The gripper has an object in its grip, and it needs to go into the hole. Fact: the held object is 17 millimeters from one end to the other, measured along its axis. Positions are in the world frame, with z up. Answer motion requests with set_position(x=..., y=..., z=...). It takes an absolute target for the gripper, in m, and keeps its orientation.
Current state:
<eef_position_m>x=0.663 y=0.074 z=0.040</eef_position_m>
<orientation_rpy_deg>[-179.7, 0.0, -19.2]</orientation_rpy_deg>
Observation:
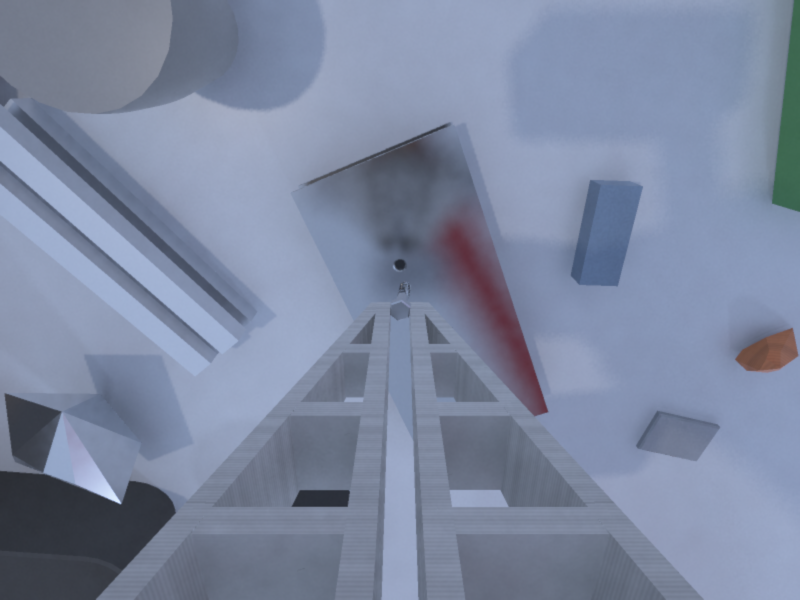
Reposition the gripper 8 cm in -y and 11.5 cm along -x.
set_position(x=0.548, y=-0.006, z=0.040)
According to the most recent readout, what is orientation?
[-179.7, 0.0, -19.2]
